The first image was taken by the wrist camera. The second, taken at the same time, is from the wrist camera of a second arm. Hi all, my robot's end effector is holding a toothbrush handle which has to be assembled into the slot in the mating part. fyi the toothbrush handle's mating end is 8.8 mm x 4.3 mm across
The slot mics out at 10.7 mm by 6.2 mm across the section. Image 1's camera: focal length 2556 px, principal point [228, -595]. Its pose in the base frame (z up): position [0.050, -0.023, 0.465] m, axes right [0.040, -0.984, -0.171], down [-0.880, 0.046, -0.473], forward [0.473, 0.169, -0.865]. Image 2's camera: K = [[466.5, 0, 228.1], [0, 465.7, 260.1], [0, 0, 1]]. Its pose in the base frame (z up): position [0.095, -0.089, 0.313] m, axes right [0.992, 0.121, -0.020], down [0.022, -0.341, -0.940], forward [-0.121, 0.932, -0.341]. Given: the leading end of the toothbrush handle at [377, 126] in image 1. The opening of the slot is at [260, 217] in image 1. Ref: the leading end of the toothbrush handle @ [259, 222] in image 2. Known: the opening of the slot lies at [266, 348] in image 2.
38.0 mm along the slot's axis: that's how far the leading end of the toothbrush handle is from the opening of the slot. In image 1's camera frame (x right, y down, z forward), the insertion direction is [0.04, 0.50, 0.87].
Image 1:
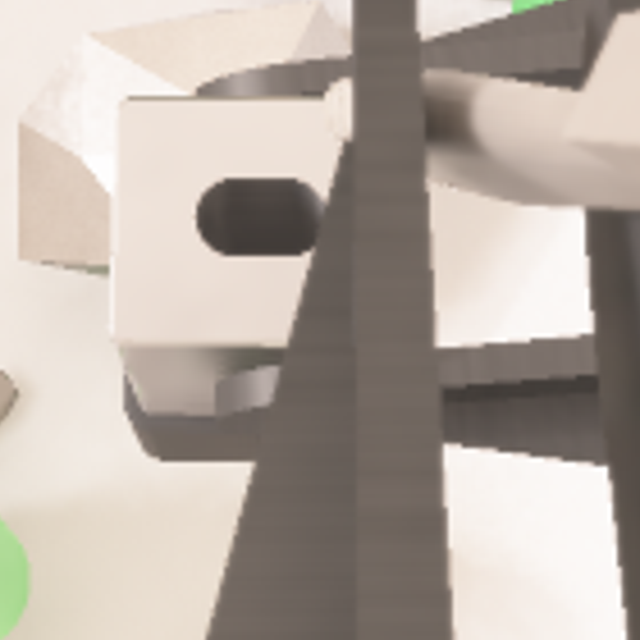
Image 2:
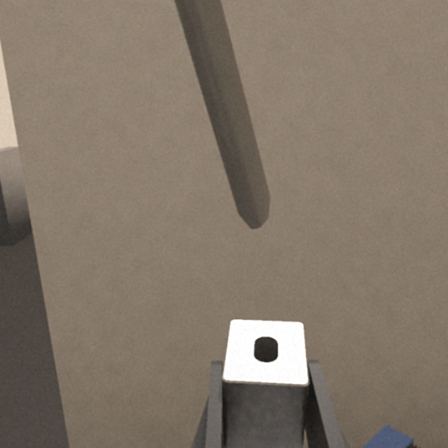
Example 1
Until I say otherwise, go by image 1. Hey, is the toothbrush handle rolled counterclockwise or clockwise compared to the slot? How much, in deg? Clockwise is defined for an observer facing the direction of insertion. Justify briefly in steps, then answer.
Across its leading end, its midline runs from [368, 143] to [385, 108]
Matched to the slot, that would run from [377, 146] to [377, 106]
So it's rolled about 27° clockwise
Final answer: 27° clockwise
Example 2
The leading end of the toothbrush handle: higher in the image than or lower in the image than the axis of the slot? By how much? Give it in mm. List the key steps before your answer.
Leading end at [377, 126], slot at [260, 217]
Gap along the axis ≈ 38.0 mm
Pushed straight in, it lands at [370, 244]
Its miss has a component of 28.7 px down in the image
Scale that way ≈ 12.63 px/mm
Offset = 28.7 / 12.63 = 2.3 mm
Final answer: 2.3 mm lower
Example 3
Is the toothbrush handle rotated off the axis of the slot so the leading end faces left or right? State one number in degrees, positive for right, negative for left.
-5
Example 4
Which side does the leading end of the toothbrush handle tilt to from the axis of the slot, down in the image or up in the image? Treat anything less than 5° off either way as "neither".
Up
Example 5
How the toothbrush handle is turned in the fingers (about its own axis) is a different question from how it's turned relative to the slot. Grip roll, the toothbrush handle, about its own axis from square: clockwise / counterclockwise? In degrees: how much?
28° clockwise
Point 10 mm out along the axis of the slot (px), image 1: [257, 188]
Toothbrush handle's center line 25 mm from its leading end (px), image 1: [423, 131]
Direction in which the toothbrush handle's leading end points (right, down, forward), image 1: [-0.05, 0.26, 0.96]
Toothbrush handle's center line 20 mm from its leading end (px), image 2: [231, 122]
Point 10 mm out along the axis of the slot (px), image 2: [267, 315]
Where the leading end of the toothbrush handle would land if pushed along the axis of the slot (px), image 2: [256, 372]
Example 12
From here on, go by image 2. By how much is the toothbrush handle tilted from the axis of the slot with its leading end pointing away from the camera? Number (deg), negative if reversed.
5
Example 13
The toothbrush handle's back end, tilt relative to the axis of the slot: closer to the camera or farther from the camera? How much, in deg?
5° closer
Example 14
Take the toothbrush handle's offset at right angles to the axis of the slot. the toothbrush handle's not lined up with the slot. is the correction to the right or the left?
to the right
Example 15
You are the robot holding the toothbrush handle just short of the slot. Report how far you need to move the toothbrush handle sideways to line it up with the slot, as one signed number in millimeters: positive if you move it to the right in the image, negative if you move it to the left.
+2.2 mm
